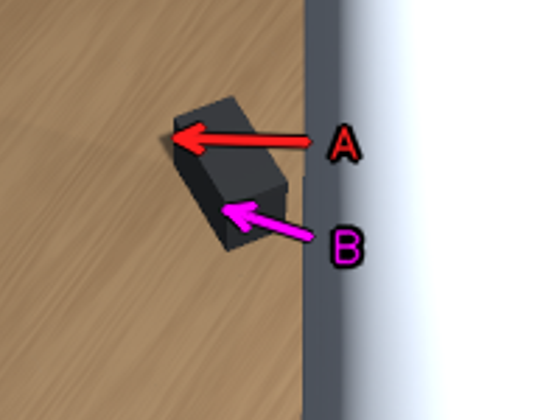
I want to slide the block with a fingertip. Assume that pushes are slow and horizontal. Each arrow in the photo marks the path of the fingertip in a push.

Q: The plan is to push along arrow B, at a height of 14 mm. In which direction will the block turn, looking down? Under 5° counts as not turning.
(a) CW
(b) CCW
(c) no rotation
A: a

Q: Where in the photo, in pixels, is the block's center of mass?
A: (229, 173)

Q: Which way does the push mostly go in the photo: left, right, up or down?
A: left

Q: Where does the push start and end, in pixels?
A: From (308, 236) to (228, 209)
